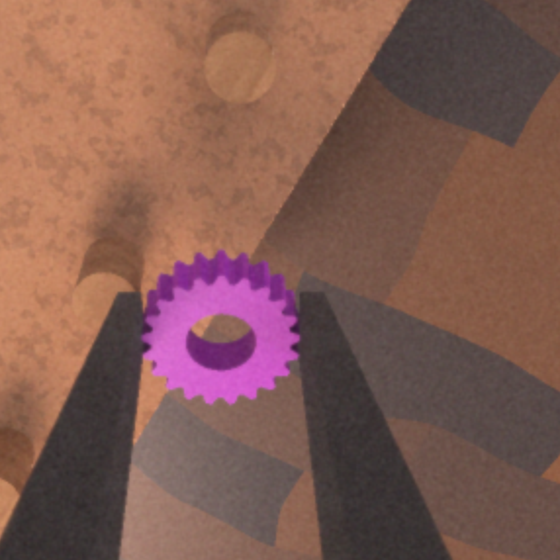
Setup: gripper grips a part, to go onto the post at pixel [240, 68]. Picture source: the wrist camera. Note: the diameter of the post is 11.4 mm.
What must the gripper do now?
Tilt the part's back end 11° toward the viewer, pivoting on its leading end. Move the part 4.1 mm to the right and 41.1 mm toward the viewer. Then guide it straight on.
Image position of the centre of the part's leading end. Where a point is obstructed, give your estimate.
(220, 315)
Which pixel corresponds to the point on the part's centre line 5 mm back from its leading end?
(220, 332)
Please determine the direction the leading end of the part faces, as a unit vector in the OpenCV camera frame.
[-0.01, -0.57, 0.82]
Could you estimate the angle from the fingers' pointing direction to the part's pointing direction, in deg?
11
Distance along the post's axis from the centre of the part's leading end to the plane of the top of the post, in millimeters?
Unclear from nearly end-on: roughly 0 to 12 mm. A look from the side would settle it.
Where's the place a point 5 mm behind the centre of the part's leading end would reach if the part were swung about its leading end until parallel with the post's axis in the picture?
(220, 327)
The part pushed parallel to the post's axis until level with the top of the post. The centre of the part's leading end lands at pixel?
(220, 305)
